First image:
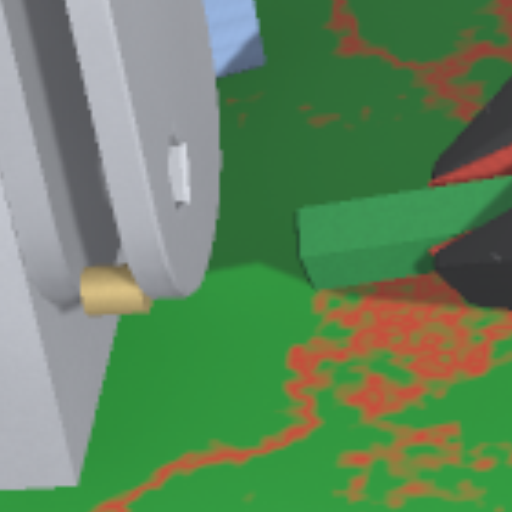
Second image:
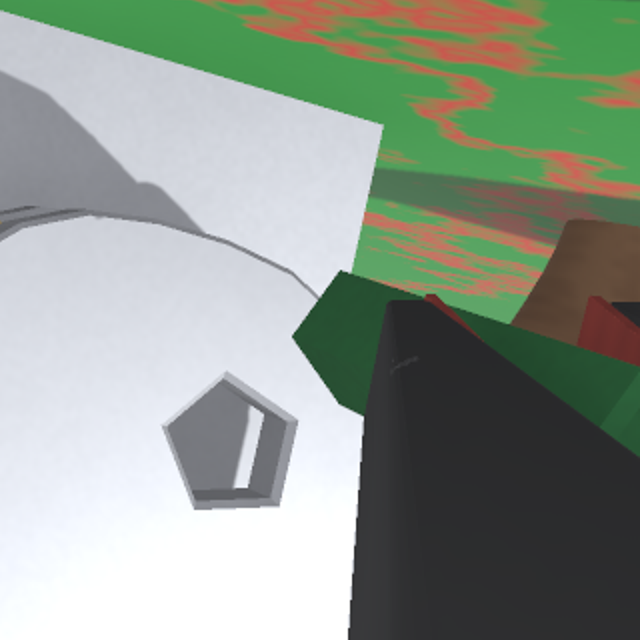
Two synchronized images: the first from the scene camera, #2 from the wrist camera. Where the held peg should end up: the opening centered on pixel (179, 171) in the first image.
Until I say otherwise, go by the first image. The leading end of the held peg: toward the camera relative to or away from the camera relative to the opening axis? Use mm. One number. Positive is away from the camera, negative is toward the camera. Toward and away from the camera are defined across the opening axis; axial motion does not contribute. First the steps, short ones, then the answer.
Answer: The first image: tip at (304, 247), opening at (179, 171)
The second image: tip at (356, 335), opening at (232, 446)
Let g be the gap along the axis, d the offset away from the first image's camera, and s the offset downward in the first image
s ≈ 8.4 mm
In the first image it looks 11.8 mm out along the axis: 0.98 g + 0.2 d = 11.8
In the second image it looks 5.0 mm out along the axis: 0.45 g - 0.78 d + 0.43 s = 5.0
Solving: g = 11.1 mm, d = 4.6 mm
Answer: 4.6
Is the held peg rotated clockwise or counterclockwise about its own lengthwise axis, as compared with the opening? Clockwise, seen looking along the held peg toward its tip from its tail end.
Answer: Counterclockwise
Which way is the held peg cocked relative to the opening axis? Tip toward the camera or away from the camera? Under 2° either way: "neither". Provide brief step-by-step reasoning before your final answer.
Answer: If it were straight, the held peg would be seen about 80° from end-on
It's seen about 76° from end-on
Its tail end leans 80 - 76 = 4° toward the camera, so its tip points away from the camera
Answer: Away
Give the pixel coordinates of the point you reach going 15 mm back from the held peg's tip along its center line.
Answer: (448, 225)
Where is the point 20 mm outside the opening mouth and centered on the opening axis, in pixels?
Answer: (378, 159)
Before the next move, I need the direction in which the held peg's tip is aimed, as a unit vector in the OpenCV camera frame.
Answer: [-0.99, 0.15, 0.06]
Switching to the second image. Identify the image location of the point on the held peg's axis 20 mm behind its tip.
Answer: (564, 419)
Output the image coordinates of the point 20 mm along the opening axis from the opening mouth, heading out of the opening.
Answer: (395, 509)
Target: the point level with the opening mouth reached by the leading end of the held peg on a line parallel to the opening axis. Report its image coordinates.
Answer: (271, 319)
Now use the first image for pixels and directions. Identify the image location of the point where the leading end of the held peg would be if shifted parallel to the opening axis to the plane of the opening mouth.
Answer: (195, 253)
